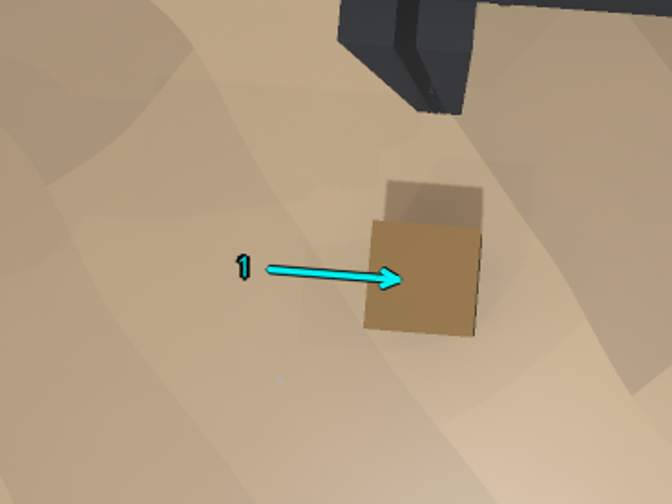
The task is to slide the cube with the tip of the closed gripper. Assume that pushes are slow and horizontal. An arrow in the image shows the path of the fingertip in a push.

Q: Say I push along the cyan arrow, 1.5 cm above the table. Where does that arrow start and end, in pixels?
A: From (269, 269) to (397, 279)

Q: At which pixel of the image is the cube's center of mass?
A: (427, 282)

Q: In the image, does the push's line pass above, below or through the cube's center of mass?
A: Through it

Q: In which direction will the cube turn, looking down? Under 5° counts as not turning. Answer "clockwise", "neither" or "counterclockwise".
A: neither
